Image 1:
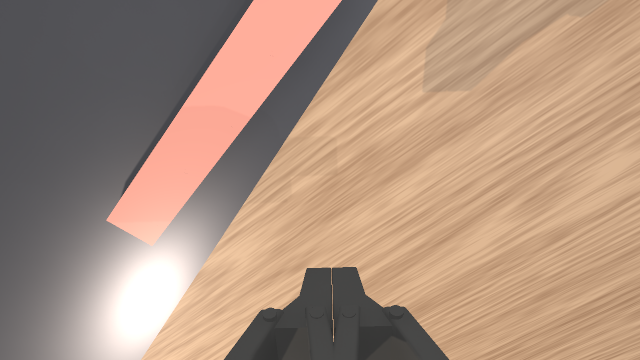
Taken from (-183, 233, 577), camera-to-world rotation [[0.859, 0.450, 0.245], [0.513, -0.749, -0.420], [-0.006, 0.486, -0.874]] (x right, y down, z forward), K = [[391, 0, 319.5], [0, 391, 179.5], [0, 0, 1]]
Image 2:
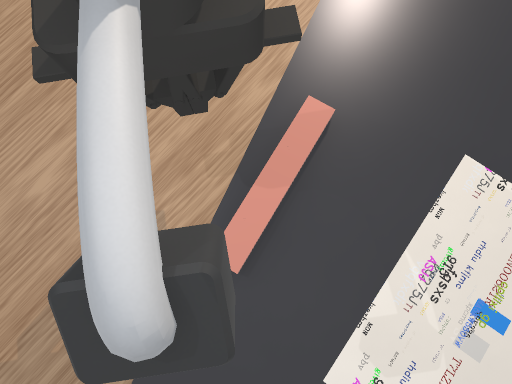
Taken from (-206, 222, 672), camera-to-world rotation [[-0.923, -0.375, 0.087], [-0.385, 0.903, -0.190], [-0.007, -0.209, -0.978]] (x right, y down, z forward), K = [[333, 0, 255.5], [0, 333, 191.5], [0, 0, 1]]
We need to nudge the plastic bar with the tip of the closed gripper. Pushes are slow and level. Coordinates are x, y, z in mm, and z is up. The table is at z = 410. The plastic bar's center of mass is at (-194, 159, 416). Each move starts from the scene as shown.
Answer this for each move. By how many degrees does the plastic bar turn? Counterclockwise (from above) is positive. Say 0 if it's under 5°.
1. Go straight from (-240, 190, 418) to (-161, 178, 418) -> -39
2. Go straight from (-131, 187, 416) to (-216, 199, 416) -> 37
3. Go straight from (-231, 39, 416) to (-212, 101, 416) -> 0
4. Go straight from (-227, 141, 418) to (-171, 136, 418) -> 38
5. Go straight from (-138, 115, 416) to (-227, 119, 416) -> -34
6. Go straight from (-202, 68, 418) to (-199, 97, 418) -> 0
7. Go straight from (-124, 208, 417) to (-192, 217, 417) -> 21
